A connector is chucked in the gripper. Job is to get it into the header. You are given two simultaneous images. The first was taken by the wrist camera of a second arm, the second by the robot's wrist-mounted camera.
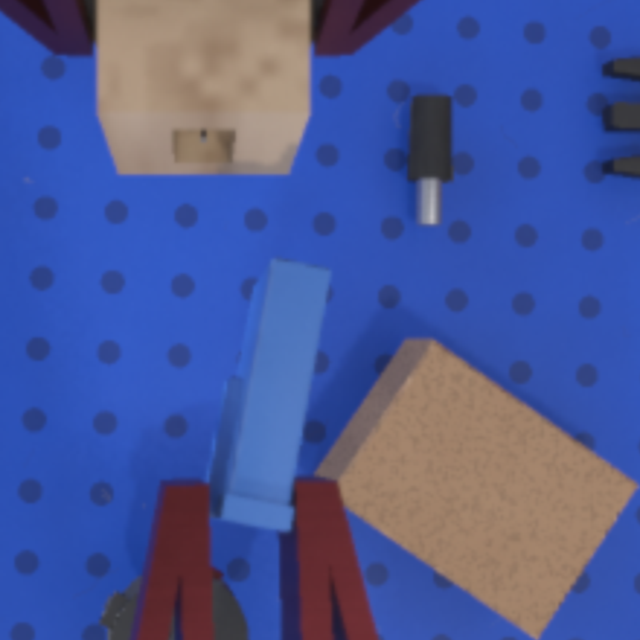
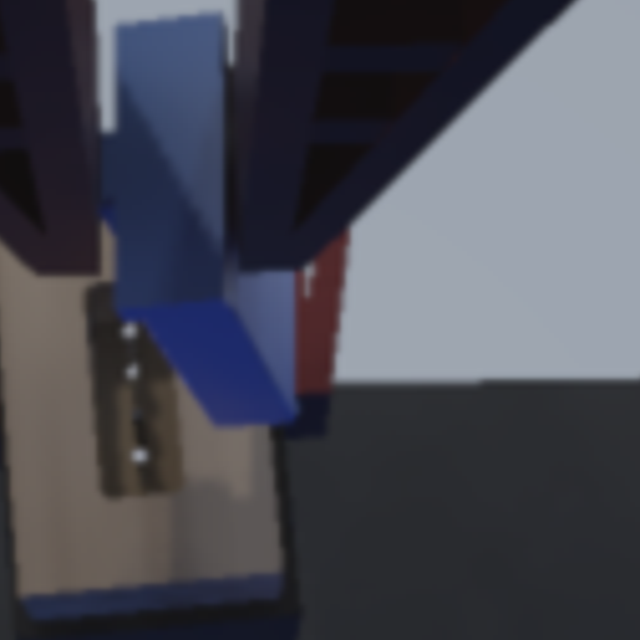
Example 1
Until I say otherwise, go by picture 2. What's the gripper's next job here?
Tilt the connector's back end 11° to the right and 5° toward the viewer, pivoting on its tip. Turn it 4° anticlockwise, as seen from its back end. Shift the connector 8 mm to the left and 1 mm toward the viewer. Then guide it straight in.
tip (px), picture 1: [290, 277]
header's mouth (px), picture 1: [203, 147]
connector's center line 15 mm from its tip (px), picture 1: [262, 431]
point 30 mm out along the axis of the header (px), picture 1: [203, 459]
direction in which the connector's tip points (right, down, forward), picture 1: [0.19, -0.96, 0.19]
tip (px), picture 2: [252, 314]
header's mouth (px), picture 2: [133, 387]
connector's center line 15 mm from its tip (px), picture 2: [202, 222]
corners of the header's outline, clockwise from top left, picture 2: [82, 284], [166, 276], [185, 491], [100, 499]
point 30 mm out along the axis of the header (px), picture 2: [108, 247]
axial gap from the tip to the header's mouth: 13 mm
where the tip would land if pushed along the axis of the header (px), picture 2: [251, 368]
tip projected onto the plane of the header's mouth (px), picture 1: [289, 145]

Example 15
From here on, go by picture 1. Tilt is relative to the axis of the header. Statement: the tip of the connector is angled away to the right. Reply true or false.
true
